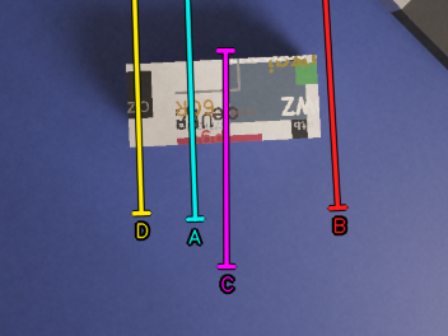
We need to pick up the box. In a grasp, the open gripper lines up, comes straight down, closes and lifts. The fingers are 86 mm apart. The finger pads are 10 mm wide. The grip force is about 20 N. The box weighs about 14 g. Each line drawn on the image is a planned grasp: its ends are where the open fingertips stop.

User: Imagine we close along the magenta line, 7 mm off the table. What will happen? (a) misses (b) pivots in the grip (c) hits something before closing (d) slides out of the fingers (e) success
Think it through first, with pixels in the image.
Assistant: Open fingertips: (225, 50) and (226, 266)
Way in: clear.
The fingers overlap it by 19 mm from their tips.
Width at the pads: 29 mm
Once gripped, the pads press on it head-on.
Weight: about 14 g
Center of mass: (223, 98), 1 mm horizontally from the middle of where it's gripped
The pads can hold that.
Answer: e
